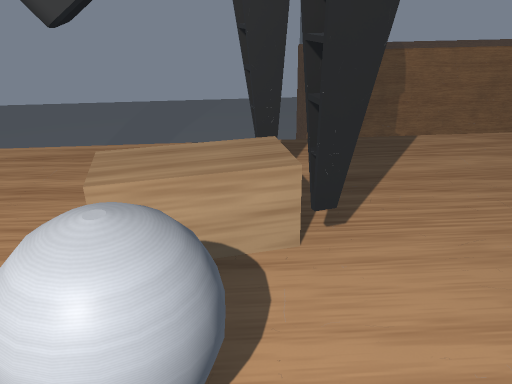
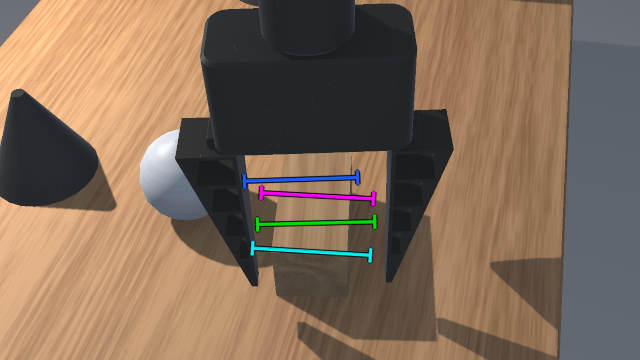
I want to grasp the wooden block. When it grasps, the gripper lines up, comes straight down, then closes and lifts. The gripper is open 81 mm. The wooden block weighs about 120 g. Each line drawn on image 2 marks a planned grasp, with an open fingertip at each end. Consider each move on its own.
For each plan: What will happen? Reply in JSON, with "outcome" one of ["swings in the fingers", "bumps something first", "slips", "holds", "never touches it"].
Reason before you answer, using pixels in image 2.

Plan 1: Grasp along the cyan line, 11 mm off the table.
Open fingertips: [252, 248] and [370, 255]
Way in: clear.
The fingers overlap it by 34 mm from their tips.
Width at the pads: 47 mm
Once gripped, the pads press on it head-on.
Weight: about 120 g
Center of mass: [315, 219], 19 mm horizontally from the middle of where it's gripped
The pads can hold that.
Answer: {"outcome": "holds"}

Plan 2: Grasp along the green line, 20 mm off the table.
Open fingertips: [257, 224] and [374, 221]
Way in: clear.
The fingers overlap it by 25 mm from their tips.
Width at the pads: 47 mm
Once gripped, the pads press on it head-on.
Weight: about 120 g
Center of mass: [315, 219], 2 mm horizontally from the middle of where it's gripped
The pads can hold that.
Answer: {"outcome": "holds"}
